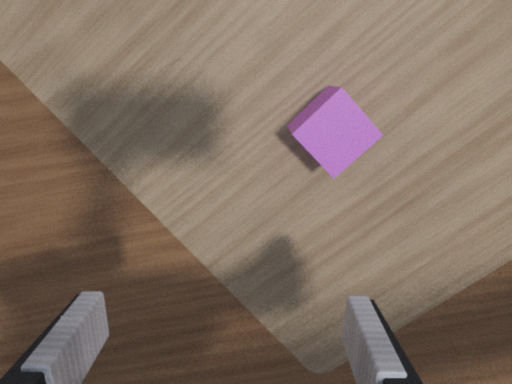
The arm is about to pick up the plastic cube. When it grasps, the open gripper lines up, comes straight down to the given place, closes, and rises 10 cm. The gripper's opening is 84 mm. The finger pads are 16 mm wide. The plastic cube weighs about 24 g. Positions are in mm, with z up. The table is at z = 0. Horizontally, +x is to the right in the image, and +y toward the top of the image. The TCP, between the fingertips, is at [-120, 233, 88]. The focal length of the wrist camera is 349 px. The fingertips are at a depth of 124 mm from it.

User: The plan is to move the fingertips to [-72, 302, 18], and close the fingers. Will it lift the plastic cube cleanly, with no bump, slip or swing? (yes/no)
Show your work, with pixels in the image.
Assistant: Open fingertips: [248, 101] and [422, 104]
Their height above the table: 18 mm
Way in: clear.
The fingers overlap it by 12 mm from their tips.
They meet a corner or a slope.
That's too steep for friction to hold.
Answer: no

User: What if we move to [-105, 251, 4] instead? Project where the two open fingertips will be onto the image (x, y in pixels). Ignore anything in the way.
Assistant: [190, 192] and [338, 195]
